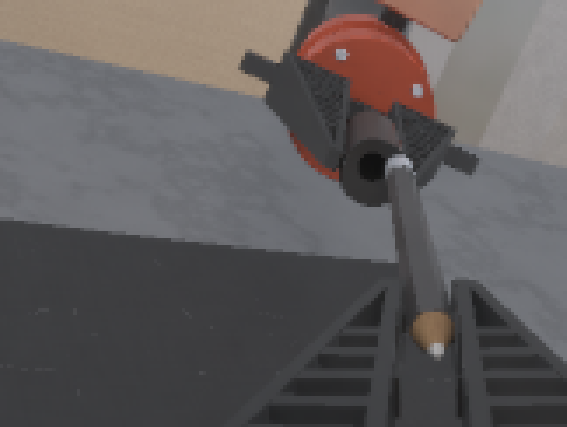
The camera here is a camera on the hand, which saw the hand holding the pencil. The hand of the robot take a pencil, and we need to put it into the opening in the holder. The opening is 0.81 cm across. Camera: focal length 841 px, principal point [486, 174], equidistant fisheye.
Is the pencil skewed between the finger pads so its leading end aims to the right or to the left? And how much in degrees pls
Left, 4.5°

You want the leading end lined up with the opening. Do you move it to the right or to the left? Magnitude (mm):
Left, 7.1 mm

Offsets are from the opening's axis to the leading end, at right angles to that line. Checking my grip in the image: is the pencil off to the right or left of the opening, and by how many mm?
Right, 7.1 mm

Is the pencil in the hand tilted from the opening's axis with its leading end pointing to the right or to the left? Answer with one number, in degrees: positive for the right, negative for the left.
1.3

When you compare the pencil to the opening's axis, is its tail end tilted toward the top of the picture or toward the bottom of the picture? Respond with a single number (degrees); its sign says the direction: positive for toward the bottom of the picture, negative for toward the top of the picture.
-1.2

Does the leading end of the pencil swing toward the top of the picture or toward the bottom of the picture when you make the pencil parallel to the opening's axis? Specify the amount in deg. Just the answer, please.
Up, 1.2°

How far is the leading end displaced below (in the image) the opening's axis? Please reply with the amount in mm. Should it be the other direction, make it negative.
0.4

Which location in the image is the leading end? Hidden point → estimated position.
[399, 167]

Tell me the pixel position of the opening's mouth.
[372, 166]

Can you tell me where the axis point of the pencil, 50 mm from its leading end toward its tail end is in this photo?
[409, 217]

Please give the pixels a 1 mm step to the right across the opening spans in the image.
3.7

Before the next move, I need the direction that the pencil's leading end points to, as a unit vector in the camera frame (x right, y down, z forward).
[-0.14, -0.22, 0.96]

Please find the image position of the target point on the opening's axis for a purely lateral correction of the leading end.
[372, 167]

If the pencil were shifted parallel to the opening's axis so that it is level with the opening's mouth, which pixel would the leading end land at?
[398, 167]
